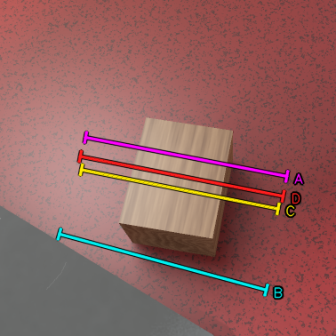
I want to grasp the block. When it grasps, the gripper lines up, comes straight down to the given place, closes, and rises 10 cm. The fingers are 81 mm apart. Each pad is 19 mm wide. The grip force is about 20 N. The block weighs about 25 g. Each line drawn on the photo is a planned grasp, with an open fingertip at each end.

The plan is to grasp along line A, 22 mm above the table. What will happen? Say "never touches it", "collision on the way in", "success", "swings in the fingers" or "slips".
success
